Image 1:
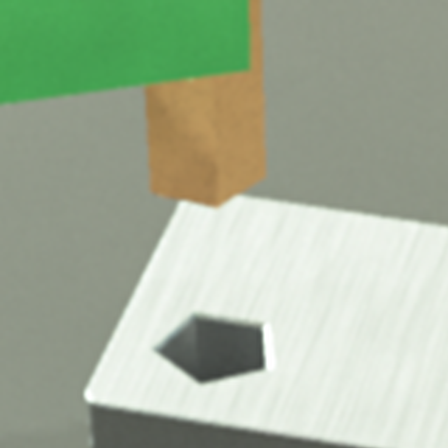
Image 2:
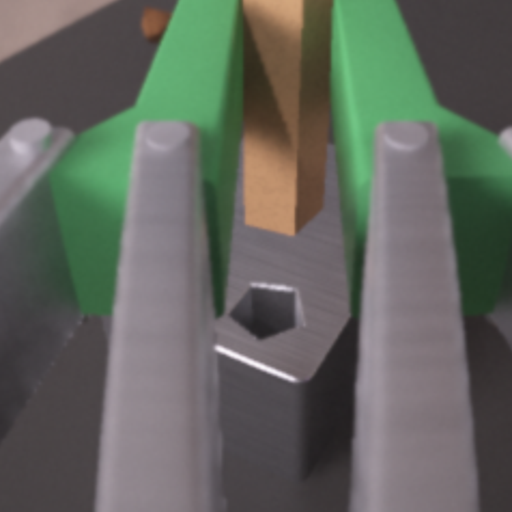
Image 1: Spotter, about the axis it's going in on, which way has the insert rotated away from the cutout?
Counterclockwise
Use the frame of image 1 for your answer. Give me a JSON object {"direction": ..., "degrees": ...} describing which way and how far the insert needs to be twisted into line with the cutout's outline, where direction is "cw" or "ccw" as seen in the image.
{"direction": "cw", "degrees": 27}
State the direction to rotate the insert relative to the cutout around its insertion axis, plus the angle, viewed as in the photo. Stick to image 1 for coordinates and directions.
clockwise, 27°
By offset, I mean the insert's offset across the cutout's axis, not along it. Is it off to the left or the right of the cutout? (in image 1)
left
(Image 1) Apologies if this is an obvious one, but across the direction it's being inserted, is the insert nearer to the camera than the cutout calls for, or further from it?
nearer
